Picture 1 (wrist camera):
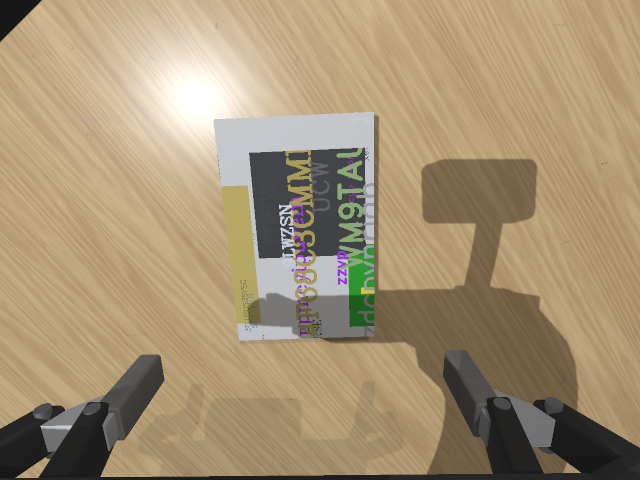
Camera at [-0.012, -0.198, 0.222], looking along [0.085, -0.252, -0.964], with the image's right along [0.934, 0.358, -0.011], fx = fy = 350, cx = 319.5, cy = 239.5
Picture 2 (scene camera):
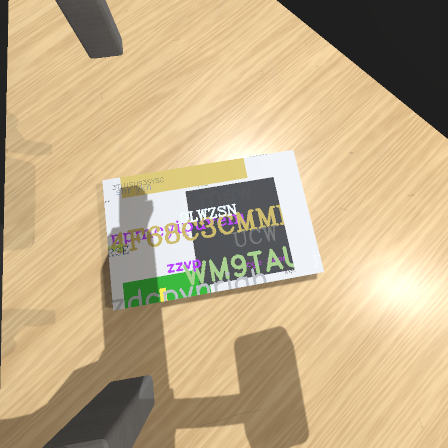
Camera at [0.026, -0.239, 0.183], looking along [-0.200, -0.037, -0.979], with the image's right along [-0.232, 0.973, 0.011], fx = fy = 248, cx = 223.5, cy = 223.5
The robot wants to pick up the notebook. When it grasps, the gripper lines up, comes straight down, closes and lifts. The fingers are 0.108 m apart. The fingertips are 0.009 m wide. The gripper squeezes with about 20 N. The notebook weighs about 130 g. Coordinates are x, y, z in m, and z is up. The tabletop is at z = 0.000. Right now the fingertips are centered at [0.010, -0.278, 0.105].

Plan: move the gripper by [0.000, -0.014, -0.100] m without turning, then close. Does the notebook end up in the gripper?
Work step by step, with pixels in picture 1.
Open fingertips: [223, 292] and [384, 290]
Their height above the table: 0.005 m
Way in: clear.
The fingers overlap it by 0.007 m from their tips.
Width at the pads: 0.091 m
Once gripped, the pads press on it head-on.
Weight: about 130 g
Center of mass: [301, 234], 0.040 m horizontally from the middle of where it's gripped
The pads can hold that.
Answer: Yes.

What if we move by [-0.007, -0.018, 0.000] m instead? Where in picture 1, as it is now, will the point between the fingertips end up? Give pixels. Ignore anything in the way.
[270, 397]

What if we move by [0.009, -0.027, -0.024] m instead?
[303, 387]
